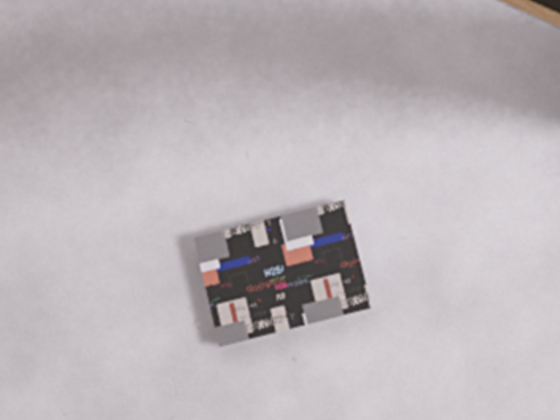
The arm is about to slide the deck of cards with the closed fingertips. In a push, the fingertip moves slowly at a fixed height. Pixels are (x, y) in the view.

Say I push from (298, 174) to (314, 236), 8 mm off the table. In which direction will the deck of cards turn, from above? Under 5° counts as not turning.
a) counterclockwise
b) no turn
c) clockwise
c
